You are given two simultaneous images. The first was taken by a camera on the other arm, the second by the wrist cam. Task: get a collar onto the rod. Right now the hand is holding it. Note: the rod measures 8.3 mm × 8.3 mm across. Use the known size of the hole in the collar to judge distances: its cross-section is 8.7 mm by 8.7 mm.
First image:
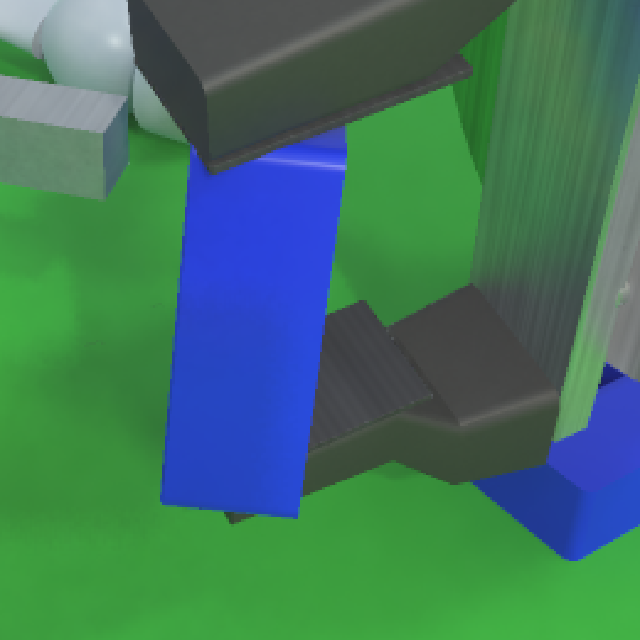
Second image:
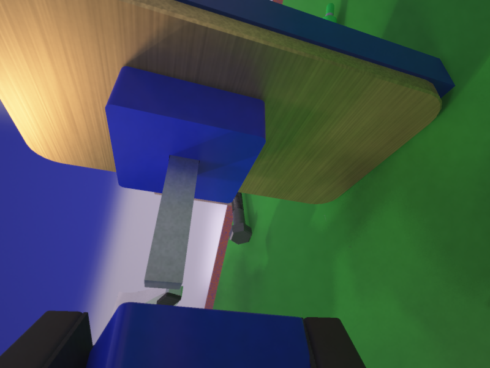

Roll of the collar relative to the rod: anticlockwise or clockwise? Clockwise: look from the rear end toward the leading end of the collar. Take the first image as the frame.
Clockwise
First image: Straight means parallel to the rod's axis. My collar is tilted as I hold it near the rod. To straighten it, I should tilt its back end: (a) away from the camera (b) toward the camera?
b
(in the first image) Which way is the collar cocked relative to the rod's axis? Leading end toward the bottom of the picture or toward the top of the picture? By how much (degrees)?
4° down
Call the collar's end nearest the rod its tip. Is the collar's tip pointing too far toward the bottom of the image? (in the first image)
Yes
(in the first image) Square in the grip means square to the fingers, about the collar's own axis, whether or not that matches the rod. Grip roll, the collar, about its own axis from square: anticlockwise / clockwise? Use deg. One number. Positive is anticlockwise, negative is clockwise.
-27
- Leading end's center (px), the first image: (188, 259)
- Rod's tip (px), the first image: (116, 148)
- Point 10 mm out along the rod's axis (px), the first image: (205, 164)
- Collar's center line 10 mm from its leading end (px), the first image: (281, 269)
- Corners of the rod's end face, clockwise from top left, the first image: (128, 96), (128, 162), (104, 201), (103, 133)
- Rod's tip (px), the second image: (162, 285)
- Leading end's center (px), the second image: (190, 336)
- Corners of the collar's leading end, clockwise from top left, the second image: (121, 300), (305, 317), (227, 355), (88, 354)
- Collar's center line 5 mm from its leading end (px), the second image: (189, 361)
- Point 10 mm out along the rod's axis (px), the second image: (154, 334)
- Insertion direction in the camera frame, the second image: [0.02, -0.85, 0.53]
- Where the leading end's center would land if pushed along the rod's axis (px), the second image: (195, 292)
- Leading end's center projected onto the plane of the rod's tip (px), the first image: (100, 243)
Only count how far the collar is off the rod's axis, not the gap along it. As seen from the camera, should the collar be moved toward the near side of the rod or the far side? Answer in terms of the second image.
near
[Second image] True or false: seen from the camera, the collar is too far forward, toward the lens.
False
